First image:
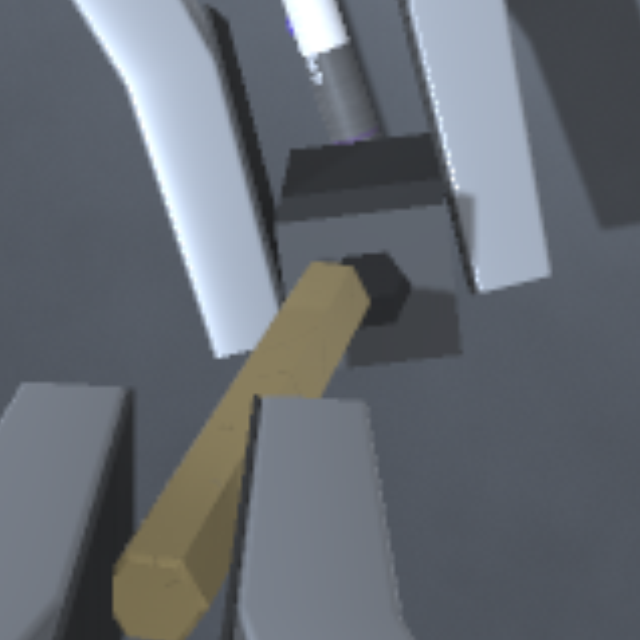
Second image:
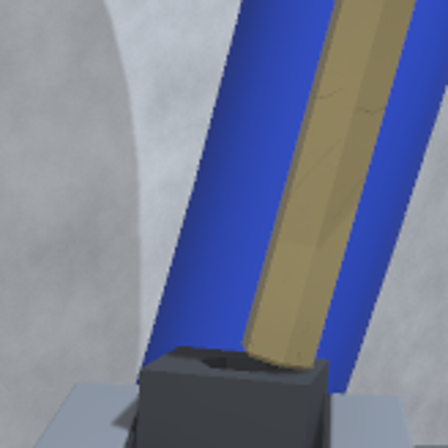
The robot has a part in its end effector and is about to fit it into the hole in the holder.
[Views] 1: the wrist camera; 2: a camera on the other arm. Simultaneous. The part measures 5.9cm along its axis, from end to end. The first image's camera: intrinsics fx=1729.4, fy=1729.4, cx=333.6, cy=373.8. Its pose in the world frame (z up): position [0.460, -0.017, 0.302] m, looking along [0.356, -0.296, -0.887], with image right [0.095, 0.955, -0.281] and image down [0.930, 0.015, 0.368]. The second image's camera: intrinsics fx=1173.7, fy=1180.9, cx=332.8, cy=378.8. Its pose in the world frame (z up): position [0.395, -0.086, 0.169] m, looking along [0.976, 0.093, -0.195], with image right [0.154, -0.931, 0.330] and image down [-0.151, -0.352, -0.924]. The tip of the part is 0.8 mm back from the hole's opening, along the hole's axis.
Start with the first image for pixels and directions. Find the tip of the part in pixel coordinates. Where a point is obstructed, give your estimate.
(331,294)

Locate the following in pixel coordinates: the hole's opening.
(369,290)

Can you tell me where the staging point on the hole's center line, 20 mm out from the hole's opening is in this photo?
(368,356)

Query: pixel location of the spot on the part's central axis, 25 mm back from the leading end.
(270,399)

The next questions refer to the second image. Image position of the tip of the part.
(275,360)

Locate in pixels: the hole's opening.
(239,364)

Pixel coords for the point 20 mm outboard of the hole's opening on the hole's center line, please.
(251,171)

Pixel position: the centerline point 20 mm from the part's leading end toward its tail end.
(327,173)

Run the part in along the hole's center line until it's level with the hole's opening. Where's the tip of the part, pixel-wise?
(274,367)

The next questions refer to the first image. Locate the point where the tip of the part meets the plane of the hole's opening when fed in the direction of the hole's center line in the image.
(331,292)

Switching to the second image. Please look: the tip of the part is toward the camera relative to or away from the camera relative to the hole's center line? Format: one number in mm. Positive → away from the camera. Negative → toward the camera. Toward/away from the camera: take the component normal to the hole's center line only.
-0.9

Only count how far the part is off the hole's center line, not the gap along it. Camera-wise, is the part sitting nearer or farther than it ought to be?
nearer

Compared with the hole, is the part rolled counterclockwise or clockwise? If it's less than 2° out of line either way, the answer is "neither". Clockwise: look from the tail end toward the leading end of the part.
clockwise

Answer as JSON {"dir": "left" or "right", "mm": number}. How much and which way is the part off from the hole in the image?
{"dir": "right", "mm": 3.7}

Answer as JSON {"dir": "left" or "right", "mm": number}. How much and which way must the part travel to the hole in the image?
{"dir": "left", "mm": 3.7}

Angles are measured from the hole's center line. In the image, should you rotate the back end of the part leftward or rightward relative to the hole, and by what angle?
Leftward, 12°

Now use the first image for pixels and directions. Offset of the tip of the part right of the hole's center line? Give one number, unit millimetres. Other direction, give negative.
-3.8
